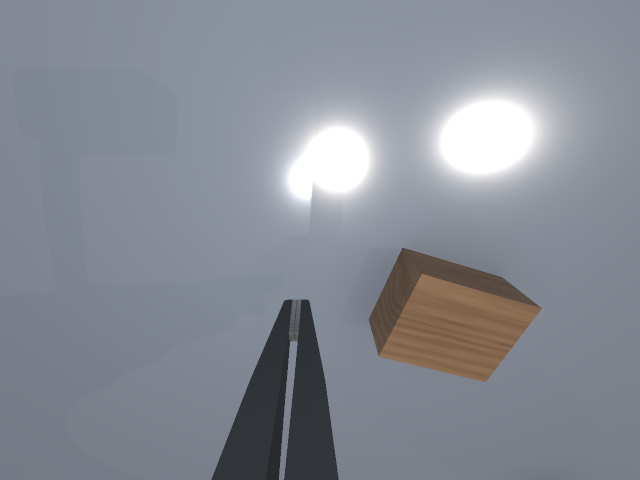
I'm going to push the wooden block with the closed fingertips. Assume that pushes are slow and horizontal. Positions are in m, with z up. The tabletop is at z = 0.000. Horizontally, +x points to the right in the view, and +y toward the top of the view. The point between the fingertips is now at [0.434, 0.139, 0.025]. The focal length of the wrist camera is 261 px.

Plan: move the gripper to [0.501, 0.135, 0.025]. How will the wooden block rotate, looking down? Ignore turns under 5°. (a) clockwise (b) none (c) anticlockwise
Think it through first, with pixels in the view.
The push goes from [297, 302] to [430, 309].
In the view, it goes mostly right.
The center of mass is at [443, 314]. Projected to the push's height, it's at [452, 326].
The push's line passes above the center of mass.
Pushing right, above the center of mass, turns it clockwise.
Answer: a

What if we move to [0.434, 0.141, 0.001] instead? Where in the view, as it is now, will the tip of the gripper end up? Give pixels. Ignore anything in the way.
[300, 275]
